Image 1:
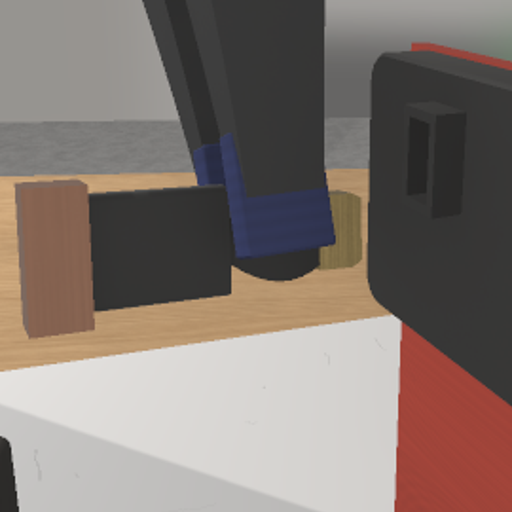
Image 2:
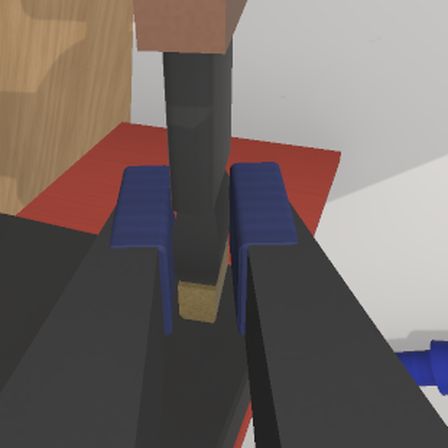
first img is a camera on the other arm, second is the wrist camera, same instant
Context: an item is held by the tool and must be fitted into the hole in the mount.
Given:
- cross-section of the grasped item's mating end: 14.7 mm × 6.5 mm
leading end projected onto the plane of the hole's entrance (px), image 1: [365, 225]
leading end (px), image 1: [355, 227]

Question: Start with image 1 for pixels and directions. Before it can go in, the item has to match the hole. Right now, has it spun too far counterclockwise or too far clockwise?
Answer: counterclockwise

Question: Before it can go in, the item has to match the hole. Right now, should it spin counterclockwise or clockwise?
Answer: clockwise

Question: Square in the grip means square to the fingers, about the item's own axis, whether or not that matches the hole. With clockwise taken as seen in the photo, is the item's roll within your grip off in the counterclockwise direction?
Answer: No

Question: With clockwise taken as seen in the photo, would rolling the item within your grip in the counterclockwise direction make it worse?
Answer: No
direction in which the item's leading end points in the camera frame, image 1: [0.89, -0.06, 0.45]

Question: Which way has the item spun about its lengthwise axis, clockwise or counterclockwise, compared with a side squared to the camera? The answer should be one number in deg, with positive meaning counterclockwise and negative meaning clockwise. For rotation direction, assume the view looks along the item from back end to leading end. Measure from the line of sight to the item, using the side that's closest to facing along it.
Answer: -11
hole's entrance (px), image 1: [417, 160]

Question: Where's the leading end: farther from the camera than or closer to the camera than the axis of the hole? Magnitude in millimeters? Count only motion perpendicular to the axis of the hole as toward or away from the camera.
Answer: 24 mm farther
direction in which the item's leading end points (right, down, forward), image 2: [0.06, 0.81, 0.59]
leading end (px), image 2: [204, 296]
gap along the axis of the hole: 2 mm

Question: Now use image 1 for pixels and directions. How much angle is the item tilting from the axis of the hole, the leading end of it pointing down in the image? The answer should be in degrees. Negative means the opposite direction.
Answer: 3
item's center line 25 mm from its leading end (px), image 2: [203, 188]
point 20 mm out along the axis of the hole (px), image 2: [52, 259]
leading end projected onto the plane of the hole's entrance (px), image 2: [205, 304]
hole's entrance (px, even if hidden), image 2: [70, 345]

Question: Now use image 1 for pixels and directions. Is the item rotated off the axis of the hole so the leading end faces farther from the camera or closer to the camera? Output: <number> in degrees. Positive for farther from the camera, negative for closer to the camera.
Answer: 0

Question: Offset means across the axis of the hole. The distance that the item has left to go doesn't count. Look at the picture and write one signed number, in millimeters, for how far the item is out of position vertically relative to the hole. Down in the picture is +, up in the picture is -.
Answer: +11 mm

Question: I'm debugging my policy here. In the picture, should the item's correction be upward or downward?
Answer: Upward
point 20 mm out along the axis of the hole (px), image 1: [316, 173]

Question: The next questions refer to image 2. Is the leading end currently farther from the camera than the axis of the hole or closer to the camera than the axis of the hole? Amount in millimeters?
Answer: 6 mm farther

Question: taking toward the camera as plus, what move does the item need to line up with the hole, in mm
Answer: +6 mm
